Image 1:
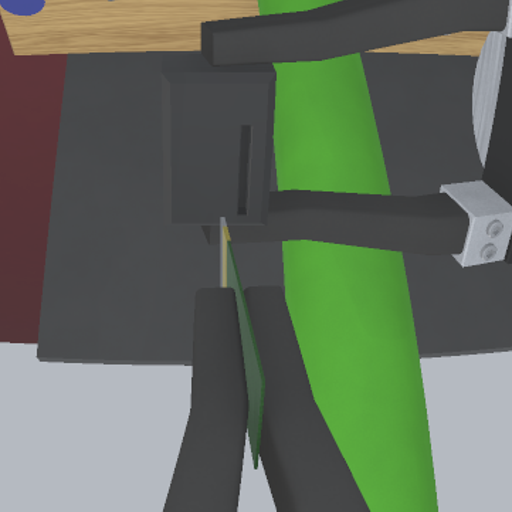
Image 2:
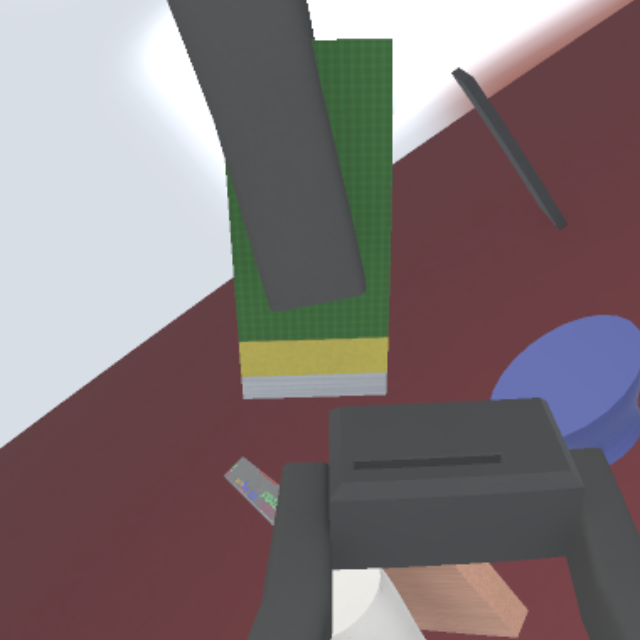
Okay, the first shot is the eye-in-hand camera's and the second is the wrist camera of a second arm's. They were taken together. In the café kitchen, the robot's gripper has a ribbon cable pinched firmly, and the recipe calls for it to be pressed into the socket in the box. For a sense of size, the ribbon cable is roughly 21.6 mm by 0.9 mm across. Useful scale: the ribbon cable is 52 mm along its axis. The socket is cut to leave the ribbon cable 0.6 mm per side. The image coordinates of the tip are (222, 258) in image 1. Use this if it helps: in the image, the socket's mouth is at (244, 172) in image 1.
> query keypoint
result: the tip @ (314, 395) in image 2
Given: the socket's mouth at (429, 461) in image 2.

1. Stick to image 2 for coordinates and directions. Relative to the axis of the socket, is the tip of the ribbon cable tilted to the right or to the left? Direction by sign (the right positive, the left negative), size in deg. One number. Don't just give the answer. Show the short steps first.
Tip at (314, 395)
10 mm back along its center line: (313, 338)
If it were straight, that would be at (311, 336)
The difference has a component of 2.5 px to the right
At about 6.89 px/mm, that's 2.5 / 6.89 = 0.4 mm
Its back end leans asin(0.4 / 10) = 2° that way, so its tip points to the left
Final answer: -2

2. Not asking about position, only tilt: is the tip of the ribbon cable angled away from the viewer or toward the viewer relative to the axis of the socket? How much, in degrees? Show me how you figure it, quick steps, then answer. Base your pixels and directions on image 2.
Tip at (314, 395)
10 mm back along its center line: (313, 338)
If it were straight, that would be at (311, 336)
The difference has a component of 2.2 px toward the viewer
At about 3.14 px/mm, that's 2.2 / 3.14 = 0.7 mm
Its back end leans asin(0.7 / 10) = 4° that way, so its tip points away from the viewer
Final answer: 4° away

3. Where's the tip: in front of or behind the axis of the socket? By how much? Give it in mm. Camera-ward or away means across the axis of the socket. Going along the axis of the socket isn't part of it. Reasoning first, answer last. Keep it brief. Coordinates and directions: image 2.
Image 2: tip at (314, 395), socket at (429, 461)
Image 1: tip at (222, 258), socket at (244, 172)
Let g be the gap along the axis, d the offset away from image 2's camera, and s the offset to the right in image 2
s ≈ -17.3 mm
In image 2 it looks 9.3 mm out along the axis: 0.81 g + 0.58 d + 0.05 s = 9.3
In image 1 it looks -8.6 mm across the axis (right is positive): -0.97 d + 0.26 s = -8.6
Solving: g = 9.5 mm, d = 4.2 mm
Final answer: 4.2 mm behind

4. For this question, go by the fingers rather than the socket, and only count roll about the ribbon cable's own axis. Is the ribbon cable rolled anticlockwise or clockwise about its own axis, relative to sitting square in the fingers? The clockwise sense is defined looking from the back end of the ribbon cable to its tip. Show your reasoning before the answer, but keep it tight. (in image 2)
Across its tip, its midline runs from (243, 397) to (385, 392)
Square in the fingers, that would run from (243, 395) to (385, 394)
So it's rolled about 2° anticlockwise
Final answer: Anticlockwise

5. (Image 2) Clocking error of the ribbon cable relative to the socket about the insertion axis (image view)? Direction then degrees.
CCW 2 deg

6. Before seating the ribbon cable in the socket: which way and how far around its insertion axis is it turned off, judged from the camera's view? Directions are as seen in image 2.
counterclockwise 2°
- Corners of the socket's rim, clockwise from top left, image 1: (241, 126), (251, 126), (246, 215), (237, 215)
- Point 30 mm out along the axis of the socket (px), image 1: (258, 244)
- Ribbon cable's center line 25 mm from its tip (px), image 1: (238, 326)
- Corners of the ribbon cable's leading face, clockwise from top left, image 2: (243, 395), (385, 391), (386, 394), (243, 398)
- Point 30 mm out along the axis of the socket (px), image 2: (434, 277)
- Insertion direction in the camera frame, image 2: [0.07, 0.90, 0.43]
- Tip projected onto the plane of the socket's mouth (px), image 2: (317, 446)
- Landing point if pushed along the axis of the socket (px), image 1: (220, 236)
